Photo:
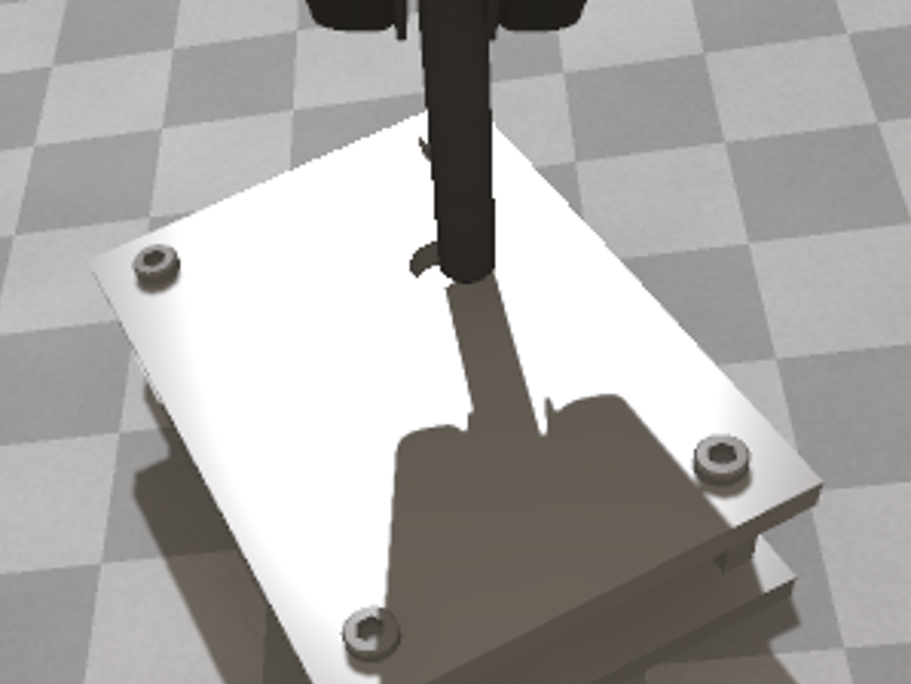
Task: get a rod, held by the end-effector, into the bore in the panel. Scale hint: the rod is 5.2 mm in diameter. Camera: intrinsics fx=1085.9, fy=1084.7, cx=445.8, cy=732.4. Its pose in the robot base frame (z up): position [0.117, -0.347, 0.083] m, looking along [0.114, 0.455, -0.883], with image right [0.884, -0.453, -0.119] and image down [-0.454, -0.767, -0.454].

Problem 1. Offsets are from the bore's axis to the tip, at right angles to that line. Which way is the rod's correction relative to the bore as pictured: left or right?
Left

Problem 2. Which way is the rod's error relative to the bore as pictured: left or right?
Right

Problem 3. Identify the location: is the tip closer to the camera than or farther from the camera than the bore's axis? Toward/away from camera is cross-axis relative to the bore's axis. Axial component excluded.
Closer

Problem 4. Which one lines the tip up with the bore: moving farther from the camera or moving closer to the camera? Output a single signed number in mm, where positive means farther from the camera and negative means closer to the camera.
2

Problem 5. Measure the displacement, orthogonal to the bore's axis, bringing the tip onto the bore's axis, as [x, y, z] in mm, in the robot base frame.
[-1.2, 2.8, 0.0]

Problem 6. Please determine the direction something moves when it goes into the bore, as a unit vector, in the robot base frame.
[0.00, 0.00, -1.00]

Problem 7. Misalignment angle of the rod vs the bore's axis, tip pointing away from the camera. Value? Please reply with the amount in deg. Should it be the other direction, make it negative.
-7

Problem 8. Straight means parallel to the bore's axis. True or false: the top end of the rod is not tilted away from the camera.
False

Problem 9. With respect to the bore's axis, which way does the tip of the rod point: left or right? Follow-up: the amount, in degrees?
Left, 3°

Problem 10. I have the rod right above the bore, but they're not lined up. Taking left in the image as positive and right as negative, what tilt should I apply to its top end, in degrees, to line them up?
3°

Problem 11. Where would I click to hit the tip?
[467, 270]

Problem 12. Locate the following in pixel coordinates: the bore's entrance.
[442, 262]

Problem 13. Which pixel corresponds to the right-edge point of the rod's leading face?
[490, 267]

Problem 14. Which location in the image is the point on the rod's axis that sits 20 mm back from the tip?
[453, 22]

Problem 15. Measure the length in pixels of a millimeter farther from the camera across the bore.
7.6

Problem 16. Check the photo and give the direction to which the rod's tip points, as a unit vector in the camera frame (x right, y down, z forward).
[0.07, 0.57, 0.82]

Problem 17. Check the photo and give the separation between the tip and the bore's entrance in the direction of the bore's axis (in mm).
0 mm

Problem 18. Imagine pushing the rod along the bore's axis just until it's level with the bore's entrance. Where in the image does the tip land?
[468, 274]
